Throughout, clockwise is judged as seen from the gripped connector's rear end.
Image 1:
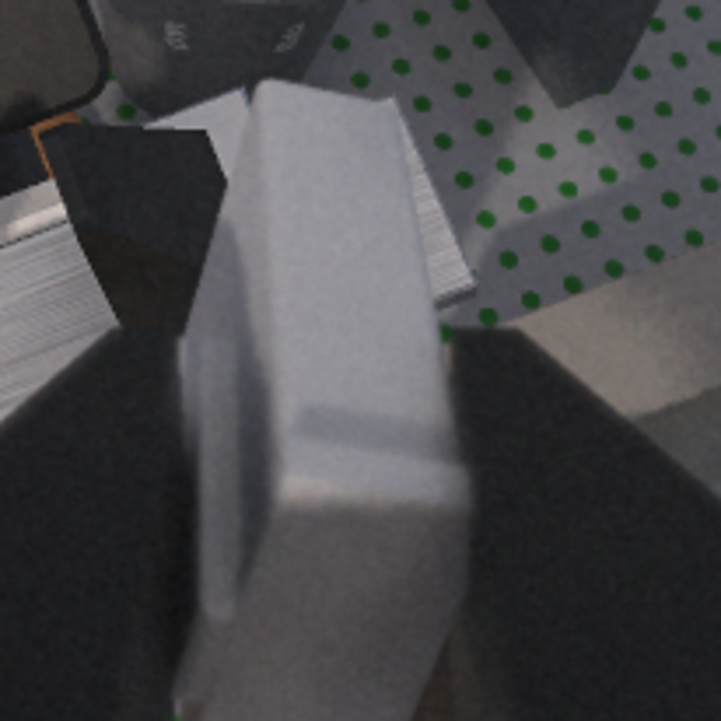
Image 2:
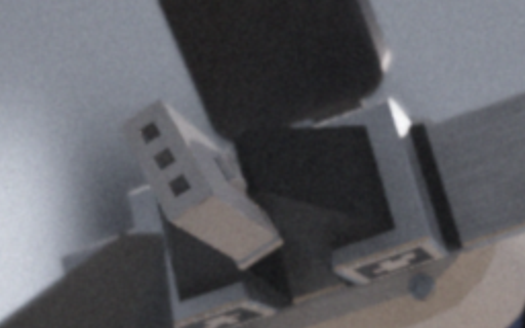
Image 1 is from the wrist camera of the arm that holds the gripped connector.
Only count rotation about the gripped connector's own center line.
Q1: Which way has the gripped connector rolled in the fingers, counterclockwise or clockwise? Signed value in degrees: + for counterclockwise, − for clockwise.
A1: -15
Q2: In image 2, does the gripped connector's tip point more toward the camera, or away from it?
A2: Toward
